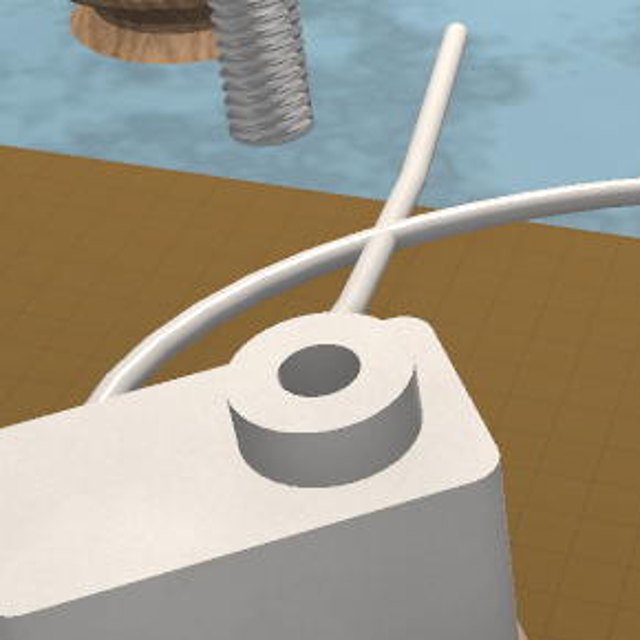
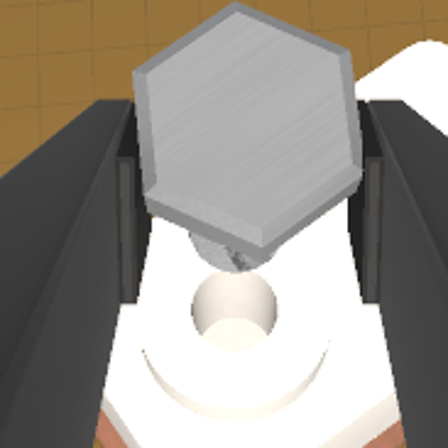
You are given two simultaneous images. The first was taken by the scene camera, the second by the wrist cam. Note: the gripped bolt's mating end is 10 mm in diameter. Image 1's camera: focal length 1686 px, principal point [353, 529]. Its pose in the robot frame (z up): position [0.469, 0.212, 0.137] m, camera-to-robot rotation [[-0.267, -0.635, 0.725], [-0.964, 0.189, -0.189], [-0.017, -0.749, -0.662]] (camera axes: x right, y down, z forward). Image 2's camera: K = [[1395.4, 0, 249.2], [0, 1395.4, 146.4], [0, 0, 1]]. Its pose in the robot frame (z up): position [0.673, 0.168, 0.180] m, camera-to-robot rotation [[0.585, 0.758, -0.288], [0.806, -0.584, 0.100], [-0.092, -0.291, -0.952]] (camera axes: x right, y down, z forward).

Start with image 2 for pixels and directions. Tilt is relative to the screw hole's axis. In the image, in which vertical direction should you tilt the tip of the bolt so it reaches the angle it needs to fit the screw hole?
Down
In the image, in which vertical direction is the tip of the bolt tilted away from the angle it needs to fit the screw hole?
Up
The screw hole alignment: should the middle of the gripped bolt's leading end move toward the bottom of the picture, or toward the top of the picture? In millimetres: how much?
0 mm
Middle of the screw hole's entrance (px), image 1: [318, 370]
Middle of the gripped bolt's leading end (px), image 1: [272, 130]
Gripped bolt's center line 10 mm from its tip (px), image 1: [260, 43]
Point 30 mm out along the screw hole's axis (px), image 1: [278, 164]
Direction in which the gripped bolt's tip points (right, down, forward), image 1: [0.11, 0.81, 0.57]
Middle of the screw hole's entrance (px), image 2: [234, 309]
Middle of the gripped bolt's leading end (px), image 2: [236, 225]
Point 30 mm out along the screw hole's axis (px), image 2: [234, 235]
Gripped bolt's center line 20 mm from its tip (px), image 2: [240, 185]
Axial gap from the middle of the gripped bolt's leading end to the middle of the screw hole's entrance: 34 mm
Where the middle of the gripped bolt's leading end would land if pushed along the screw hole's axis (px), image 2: [235, 311]
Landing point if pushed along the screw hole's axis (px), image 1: [318, 368]
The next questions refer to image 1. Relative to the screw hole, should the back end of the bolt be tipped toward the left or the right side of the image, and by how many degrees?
Toward the left side, 2.8 degrees
